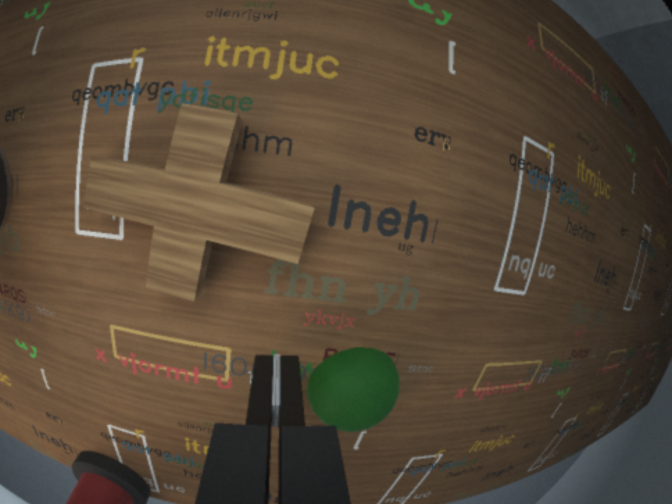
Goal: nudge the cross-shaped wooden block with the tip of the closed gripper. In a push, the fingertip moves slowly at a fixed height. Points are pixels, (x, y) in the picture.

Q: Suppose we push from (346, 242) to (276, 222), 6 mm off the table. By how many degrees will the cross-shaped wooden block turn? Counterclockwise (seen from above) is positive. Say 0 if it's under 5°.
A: 0
